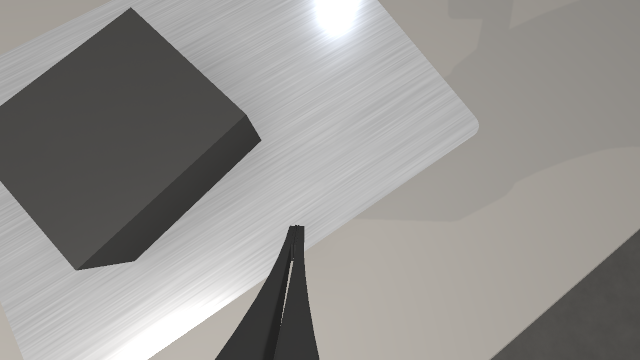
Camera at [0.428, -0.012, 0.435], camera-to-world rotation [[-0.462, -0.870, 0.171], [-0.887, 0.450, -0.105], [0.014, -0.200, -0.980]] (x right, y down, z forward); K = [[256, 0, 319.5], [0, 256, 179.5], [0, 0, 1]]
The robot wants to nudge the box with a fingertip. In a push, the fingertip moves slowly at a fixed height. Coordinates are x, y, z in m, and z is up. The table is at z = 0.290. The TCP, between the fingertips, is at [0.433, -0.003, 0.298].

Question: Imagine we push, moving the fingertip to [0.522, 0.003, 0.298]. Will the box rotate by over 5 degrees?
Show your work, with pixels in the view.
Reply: The push goes from [297, 231] to [220, 99].
In the view, it goes mostly up.
The center of mass is at [132, 138]. Projected to the push's height, it's at [144, 144].
The push's line passes right of the center of mass.
Pushing up, right of the center of mass, turns it counterclockwise.
Answer: Yes
